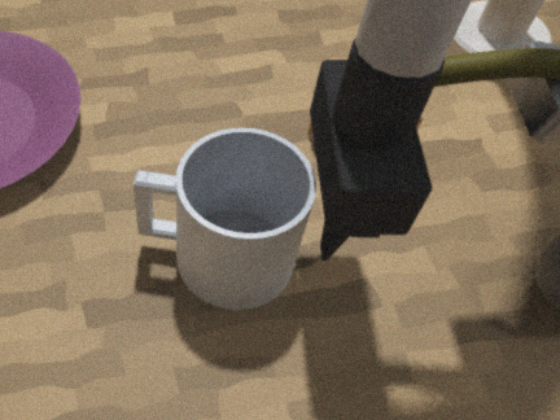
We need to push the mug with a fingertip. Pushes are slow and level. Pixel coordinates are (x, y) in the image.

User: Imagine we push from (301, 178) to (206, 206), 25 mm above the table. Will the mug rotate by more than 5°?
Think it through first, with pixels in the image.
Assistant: In the image, it goes mostly left.
The center of mass is at (230, 226). Projected to the push's height, it's at (228, 237).
The push's line passes above the center of mass.
Pushing left, above the center of mass, turns it counterclockwise.
Answer: Yes.
